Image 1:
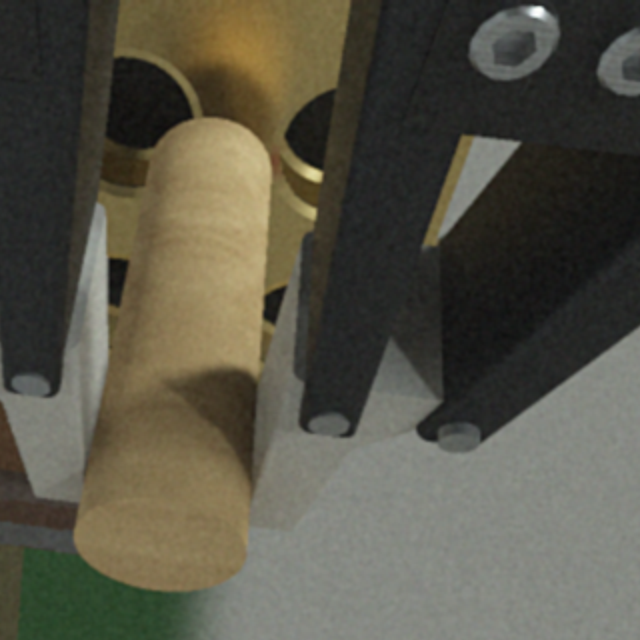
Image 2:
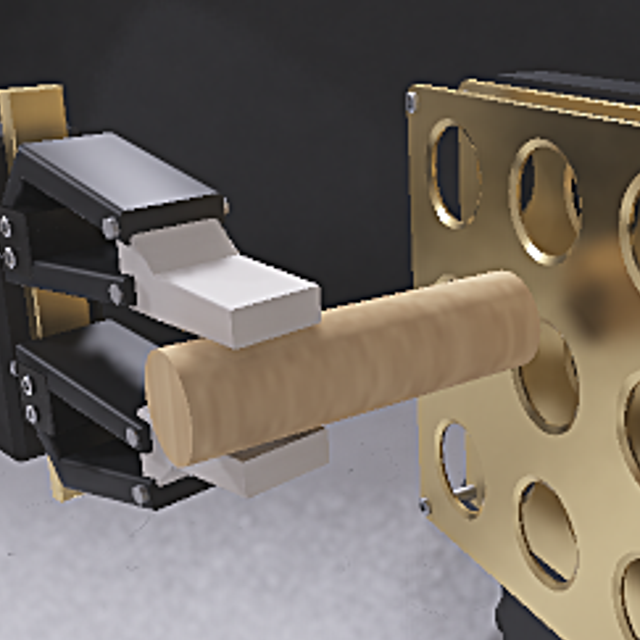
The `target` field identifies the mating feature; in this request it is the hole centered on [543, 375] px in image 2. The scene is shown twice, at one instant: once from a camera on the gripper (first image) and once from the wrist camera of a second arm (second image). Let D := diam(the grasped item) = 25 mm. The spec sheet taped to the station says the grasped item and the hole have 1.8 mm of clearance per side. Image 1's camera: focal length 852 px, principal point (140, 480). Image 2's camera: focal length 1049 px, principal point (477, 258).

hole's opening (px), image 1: (127, 128)
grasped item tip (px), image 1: (209, 174)
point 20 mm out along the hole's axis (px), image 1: (114, 173)
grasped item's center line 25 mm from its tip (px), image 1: (199, 253)
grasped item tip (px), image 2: (508, 318)
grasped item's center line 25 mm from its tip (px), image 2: (428, 339)
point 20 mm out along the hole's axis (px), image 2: (479, 391)
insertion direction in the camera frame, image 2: [0.86, -0.15, 0.49]
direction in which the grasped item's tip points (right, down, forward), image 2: [0.79, -0.17, 0.59]
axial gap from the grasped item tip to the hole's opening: 12 mm
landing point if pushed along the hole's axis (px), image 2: (547, 310)
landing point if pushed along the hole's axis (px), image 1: (213, 147)
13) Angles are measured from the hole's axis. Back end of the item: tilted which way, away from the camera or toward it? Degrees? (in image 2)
Toward the camera, 6°
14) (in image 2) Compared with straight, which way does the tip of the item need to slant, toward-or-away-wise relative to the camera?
Toward the camera
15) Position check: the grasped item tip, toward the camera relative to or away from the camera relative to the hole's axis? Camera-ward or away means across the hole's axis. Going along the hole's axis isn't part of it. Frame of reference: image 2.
toward
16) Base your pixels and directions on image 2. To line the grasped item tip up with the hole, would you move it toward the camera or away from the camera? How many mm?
away, 9 mm
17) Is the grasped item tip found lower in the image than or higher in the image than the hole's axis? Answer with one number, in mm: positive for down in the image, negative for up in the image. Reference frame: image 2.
-16
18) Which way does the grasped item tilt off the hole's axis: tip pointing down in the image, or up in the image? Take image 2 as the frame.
up
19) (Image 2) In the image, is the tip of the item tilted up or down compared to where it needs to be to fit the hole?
up
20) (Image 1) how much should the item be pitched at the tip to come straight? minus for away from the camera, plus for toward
-6°
